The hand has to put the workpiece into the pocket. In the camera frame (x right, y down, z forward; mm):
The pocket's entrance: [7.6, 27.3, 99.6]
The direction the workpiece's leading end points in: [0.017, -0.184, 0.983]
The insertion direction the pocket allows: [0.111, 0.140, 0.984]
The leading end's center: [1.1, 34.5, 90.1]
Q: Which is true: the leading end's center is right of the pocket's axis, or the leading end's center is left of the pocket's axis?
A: Left

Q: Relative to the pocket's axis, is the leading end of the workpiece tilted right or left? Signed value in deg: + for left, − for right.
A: 5

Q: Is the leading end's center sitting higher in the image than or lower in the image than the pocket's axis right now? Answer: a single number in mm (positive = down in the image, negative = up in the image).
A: 8

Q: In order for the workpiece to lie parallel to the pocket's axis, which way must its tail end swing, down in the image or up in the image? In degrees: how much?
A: Up, 19°
